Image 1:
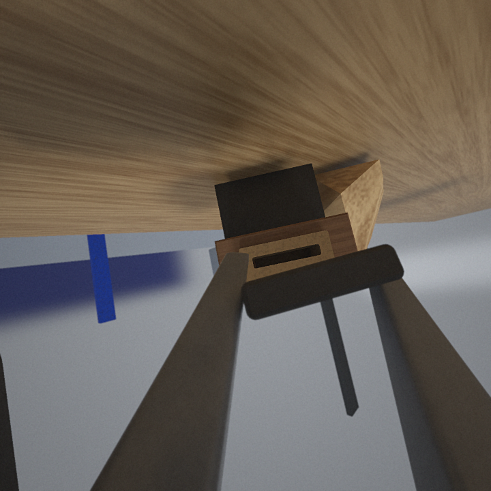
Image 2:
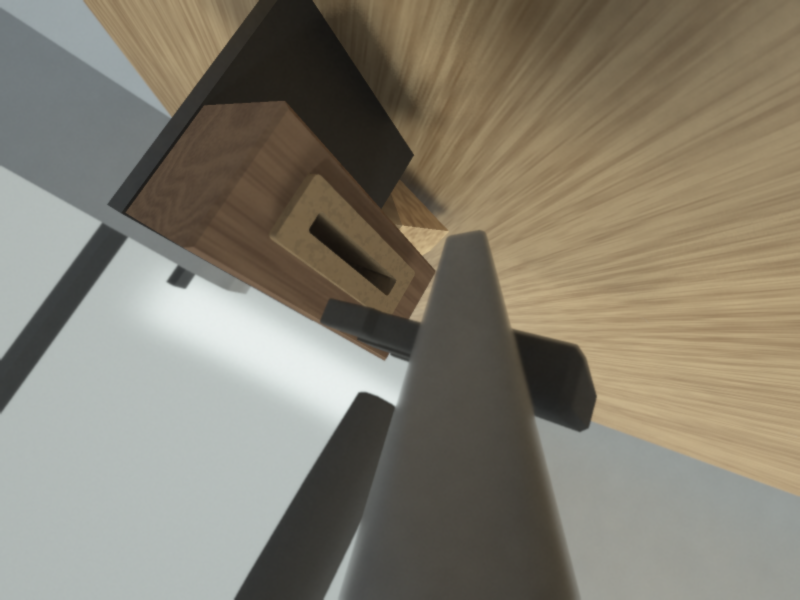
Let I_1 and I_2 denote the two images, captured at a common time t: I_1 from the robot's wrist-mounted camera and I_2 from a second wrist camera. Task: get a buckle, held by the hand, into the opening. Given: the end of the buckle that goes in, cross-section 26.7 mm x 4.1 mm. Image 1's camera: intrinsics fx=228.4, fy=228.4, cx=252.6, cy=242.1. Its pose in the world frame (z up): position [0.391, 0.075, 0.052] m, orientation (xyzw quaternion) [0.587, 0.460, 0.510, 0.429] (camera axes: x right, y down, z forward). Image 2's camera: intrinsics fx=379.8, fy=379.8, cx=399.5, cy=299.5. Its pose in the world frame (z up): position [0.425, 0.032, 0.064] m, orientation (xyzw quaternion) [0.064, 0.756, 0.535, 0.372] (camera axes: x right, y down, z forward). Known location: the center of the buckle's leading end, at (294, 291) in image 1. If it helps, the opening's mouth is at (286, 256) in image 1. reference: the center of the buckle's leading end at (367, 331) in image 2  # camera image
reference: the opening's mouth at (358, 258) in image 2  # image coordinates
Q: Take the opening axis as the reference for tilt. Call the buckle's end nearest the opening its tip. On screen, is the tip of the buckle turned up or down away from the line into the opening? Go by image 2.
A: down

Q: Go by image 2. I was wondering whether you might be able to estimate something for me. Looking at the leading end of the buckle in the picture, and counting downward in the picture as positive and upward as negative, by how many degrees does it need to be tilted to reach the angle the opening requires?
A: -8.0°

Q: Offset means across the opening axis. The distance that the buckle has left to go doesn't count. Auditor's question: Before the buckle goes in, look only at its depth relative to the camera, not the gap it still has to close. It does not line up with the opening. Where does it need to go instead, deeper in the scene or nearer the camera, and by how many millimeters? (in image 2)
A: Deeper in the scene, 3.4 mm

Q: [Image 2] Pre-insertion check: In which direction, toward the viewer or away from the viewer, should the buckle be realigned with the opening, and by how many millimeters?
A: Away from the viewer, 3.4 mm

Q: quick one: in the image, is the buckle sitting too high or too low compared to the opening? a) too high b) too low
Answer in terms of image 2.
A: b

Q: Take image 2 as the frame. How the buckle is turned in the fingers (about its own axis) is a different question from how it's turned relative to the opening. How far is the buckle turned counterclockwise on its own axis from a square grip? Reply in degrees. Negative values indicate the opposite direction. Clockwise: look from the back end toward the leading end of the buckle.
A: 20.5

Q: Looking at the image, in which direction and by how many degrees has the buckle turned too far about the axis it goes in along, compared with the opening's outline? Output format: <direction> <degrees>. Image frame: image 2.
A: counterclockwise 3.7

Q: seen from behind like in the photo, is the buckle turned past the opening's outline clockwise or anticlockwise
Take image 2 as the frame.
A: anticlockwise

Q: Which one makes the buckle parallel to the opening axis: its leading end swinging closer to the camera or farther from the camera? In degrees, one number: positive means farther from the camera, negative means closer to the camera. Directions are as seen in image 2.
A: 5.6

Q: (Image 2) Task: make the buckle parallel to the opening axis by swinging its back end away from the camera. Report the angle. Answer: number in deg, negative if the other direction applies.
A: -5.6
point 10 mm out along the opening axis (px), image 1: (289, 254)
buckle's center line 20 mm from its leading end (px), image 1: (306, 286)
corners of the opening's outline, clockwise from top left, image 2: (320, 210), (397, 280), (387, 296), (307, 231)
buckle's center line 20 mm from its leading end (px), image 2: (473, 365)
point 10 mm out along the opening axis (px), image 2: (392, 271)
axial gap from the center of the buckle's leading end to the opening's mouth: 13.4 mm
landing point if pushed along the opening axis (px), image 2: (322, 307)
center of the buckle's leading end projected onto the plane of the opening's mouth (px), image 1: (289, 287)

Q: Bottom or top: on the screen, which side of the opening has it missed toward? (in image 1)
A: bottom
